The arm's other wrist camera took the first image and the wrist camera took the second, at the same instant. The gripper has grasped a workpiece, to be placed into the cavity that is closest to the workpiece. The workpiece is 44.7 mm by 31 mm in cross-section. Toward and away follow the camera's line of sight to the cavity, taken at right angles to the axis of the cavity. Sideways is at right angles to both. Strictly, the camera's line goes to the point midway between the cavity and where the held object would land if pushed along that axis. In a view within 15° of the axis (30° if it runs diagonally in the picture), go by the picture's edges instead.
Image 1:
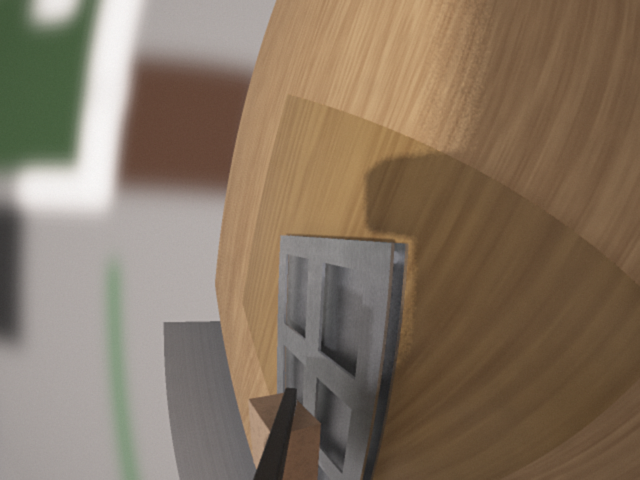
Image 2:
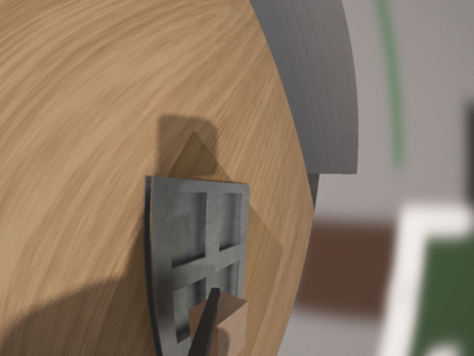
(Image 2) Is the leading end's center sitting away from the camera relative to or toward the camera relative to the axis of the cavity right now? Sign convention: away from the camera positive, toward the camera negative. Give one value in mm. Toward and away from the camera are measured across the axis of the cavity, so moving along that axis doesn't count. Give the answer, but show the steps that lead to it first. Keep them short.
Image 2: leading end at (206, 325), cavity at (191, 311)
Image 1: leading end at (302, 440), cavity at (329, 427)
Let g be the gap along the axis, d the offset away from image 2's camera, and s the offset downward in image 2
s ≈ 4.6 mm
In image 2 it looks 13.3 mm out along the axis: 0.83 g + 0.56 d - 0.01 s = 13.3
In image 1 it looks 3.3 mm across the axis (down is positive): -1.0 d - 0.01 s = 3.3
Solving: g = 18.3 mm, d = -3.3 mm
=> -3.3
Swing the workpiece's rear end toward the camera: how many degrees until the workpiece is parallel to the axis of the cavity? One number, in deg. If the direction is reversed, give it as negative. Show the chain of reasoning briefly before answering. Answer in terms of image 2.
If it were straight, the workpiece would be seen about 61° from end-on
It's seen about 59° from end-on
Its rear end leans 61 - 59 = 2° toward the camera, so its leading end points away from the camera
=> -2
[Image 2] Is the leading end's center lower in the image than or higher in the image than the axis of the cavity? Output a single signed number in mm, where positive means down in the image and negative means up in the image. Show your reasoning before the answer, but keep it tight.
Leading end at (206, 325), cavity at (191, 311)
Gap along the axis ≈ 18.3 mm
Pushed straight in, it lands at (186, 315)
Its miss has a component of 5.9 px down in the image
Scale that way ≈ 1.27 px/mm
Offset = 5.9 / 1.27 = 4.6 mm
=> 4.6
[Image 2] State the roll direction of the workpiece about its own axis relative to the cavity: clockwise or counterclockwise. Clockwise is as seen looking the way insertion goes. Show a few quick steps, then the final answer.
Across its leading end, its midline runs from (190, 335) to (220, 315)
Matched to the cavity, that would run from (190, 335) to (220, 316)
So it's rolled about 2° counterclockwise
=> Counterclockwise
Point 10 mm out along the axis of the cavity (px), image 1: (312, 431)
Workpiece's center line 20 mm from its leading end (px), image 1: (265, 450)
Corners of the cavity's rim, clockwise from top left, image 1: (316, 377), (351, 409), (342, 474), (313, 439)
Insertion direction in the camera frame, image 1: [0.88, 0.04, 0.47]
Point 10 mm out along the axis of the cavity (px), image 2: (201, 316)
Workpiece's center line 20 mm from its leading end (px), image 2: (230, 337)
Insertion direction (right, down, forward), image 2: [-0.86, -0.02, 0.51]
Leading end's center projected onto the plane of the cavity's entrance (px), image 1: (334, 431)
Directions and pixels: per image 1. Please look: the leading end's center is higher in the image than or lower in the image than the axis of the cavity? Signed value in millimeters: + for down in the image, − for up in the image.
3.4
